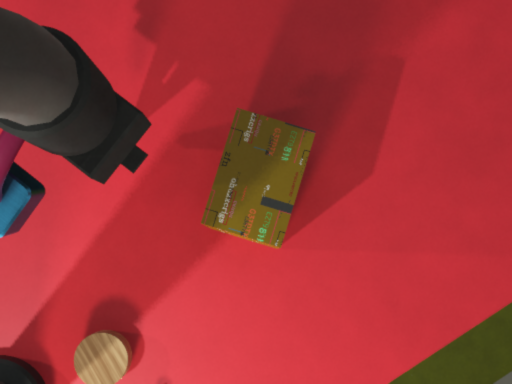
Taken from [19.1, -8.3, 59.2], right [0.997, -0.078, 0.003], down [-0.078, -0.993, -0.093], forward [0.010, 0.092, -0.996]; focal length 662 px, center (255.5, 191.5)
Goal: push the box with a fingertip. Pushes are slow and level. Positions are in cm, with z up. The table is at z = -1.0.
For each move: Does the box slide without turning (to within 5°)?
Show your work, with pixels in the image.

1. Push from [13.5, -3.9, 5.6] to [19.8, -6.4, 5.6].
Center of mass: [258, 183]
Path: [180, 205] to [260, 230]
Looking along the push, its line passes 3.7 cm right of the center of mass.
Pushing on the right turns it counterclockwise.
Answer: No
